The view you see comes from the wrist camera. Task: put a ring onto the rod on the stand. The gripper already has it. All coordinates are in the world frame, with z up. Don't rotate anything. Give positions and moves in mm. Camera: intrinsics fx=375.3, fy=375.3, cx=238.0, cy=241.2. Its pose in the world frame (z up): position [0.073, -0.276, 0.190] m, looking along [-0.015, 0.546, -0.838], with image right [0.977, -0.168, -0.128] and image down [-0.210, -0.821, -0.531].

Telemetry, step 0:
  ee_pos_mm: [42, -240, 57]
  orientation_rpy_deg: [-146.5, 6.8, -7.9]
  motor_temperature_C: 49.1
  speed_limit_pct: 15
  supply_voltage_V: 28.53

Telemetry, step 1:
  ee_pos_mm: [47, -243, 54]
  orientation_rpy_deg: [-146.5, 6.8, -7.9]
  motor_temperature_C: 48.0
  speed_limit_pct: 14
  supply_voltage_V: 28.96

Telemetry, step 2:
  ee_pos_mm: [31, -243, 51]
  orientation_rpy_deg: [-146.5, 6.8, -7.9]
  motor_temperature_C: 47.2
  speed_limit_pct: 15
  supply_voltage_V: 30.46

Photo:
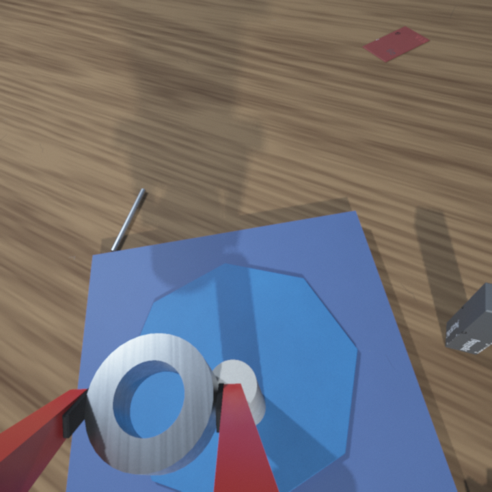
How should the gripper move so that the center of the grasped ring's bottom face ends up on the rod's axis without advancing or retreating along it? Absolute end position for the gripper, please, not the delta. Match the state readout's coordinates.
[57, -238, 51]
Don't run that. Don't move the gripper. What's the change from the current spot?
[0, 0, 0]
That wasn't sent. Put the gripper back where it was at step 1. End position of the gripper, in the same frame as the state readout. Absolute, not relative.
[47, -243, 54]
